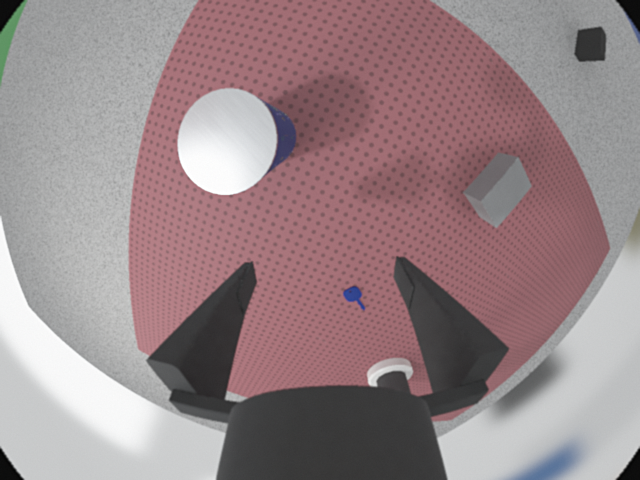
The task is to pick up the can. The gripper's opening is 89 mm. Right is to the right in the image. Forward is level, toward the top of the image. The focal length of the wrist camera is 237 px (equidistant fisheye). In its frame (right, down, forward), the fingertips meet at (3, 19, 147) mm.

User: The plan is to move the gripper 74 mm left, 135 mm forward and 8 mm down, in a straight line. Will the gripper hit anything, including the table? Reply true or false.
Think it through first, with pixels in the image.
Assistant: Path of the gripper's tip: (324, 270) to (197, 56)
Height above the table: 136 mm to 128 mm
Nothing is in the way.
Answer: false

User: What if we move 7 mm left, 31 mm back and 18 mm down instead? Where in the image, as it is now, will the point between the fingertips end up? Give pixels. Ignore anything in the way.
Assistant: (314, 291)

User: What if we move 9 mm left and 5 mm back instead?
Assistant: (310, 276)
